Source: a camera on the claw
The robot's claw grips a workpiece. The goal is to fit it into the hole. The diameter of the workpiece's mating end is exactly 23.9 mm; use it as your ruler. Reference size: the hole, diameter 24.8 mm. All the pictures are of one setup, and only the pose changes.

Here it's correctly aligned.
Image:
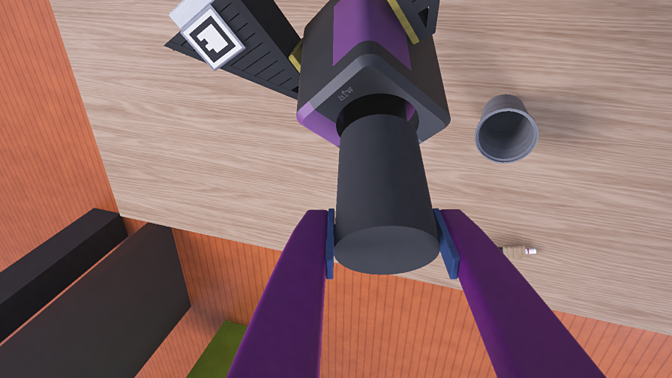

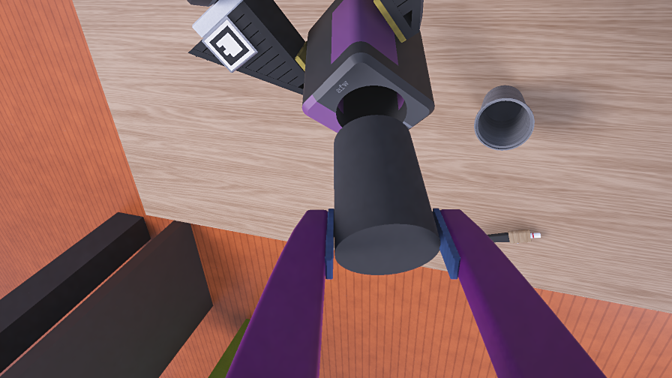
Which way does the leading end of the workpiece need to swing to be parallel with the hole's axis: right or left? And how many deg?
Right, 3°
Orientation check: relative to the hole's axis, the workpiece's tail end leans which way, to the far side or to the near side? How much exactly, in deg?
Near side, 1°
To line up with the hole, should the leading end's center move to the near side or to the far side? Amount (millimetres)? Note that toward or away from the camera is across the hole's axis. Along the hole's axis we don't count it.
Far side, 12 mm
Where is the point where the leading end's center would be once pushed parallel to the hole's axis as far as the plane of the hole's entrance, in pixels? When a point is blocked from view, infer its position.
[368, 86]

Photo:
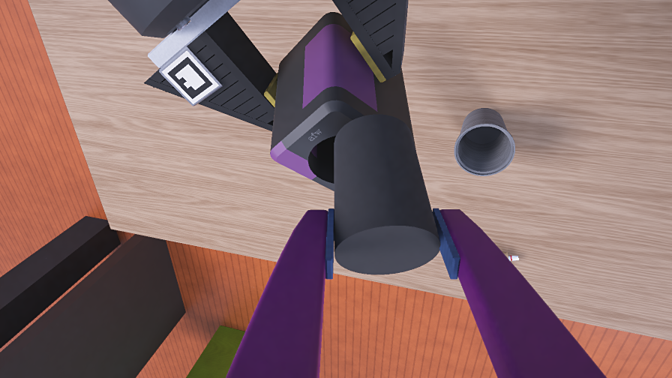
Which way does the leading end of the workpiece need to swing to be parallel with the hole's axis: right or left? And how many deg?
Right, 1°
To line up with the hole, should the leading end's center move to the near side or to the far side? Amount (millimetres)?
Far side, 11 mm
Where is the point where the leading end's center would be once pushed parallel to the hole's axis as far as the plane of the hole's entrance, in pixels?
[372, 136]

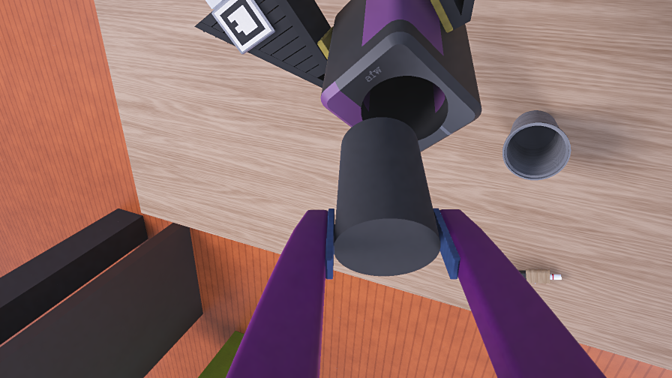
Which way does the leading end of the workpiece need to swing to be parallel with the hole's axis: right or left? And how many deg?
Right, 4°
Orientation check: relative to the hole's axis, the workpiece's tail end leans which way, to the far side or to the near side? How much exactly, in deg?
Near side, 2°
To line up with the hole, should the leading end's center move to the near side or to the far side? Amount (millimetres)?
Near side, 7 mm
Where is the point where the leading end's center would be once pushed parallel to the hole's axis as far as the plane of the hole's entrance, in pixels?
[379, 131]

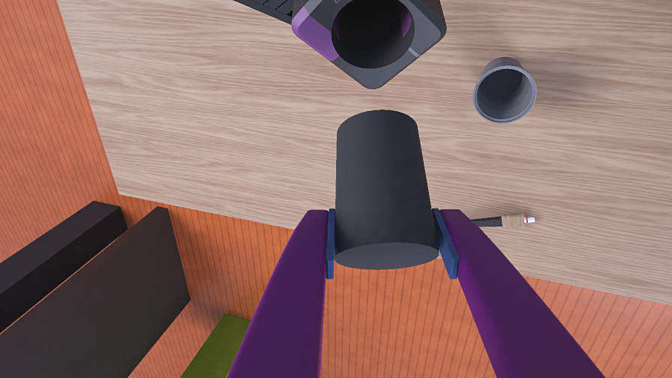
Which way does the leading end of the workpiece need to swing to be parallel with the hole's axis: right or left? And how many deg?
0°
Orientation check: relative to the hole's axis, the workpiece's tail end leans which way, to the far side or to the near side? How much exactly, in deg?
Far side, 12°
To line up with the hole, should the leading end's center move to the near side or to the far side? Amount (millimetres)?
Near side, 11 mm
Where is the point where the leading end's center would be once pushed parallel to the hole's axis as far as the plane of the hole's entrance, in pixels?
[372, 66]

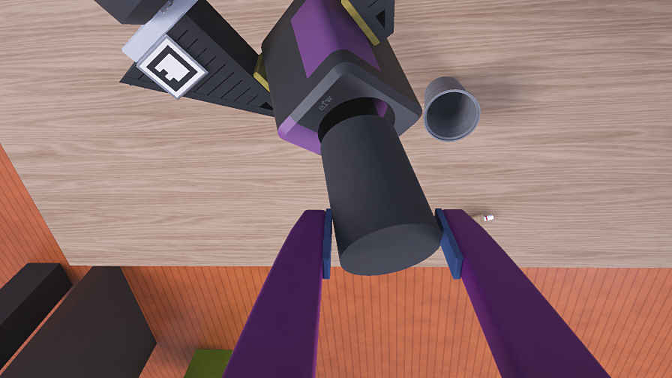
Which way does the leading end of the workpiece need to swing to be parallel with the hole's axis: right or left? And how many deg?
Left, 2°
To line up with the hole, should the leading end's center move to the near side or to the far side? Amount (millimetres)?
Far side, 4 mm
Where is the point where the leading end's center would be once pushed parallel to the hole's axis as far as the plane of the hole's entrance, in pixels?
[350, 120]
